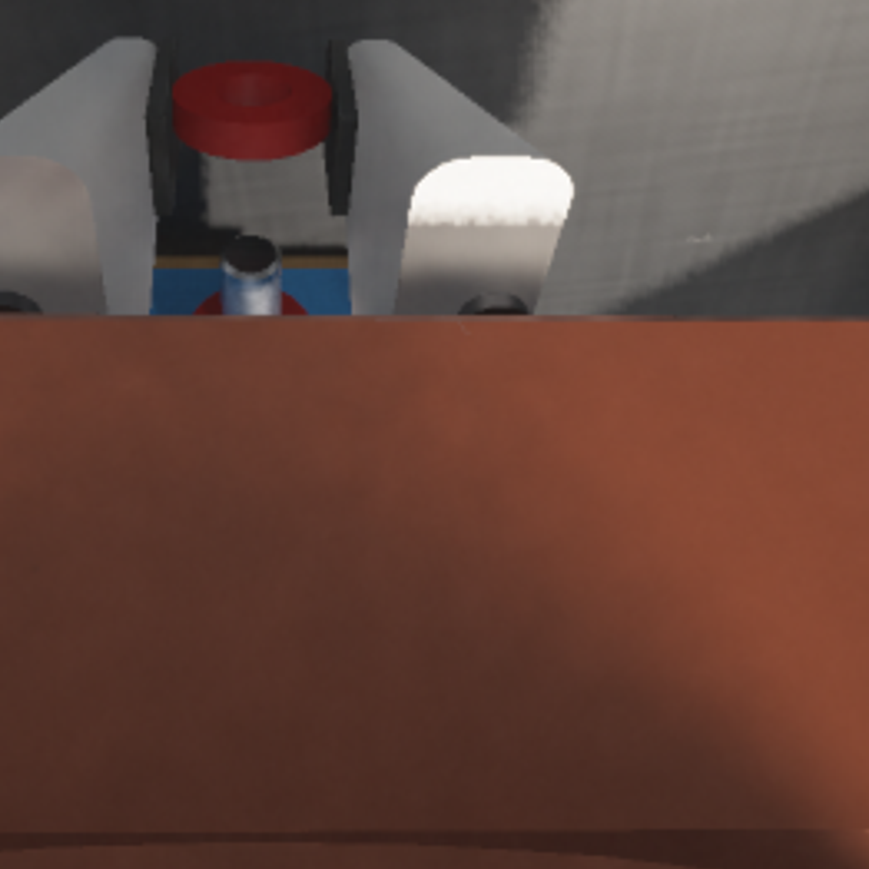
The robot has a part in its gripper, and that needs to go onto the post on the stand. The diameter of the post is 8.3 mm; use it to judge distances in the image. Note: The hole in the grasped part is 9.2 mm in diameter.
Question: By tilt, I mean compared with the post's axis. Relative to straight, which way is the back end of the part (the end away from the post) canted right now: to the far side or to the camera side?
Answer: Far side
